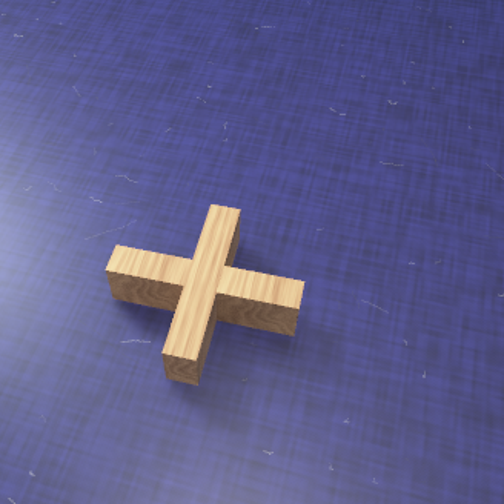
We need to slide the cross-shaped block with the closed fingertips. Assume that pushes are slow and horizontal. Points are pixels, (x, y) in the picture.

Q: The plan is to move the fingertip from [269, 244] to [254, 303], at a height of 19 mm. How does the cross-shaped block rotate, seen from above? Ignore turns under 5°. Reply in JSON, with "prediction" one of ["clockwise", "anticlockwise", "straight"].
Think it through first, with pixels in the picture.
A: In the picture, it goes mostly down.
The center of mass is at [204, 290]. Projected to the push's height, it's at [204, 281].
The push's line passes right of the center of mass.
Pushing down, right of the center of mass, turns it clockwise.
Answer: {"prediction": "clockwise"}
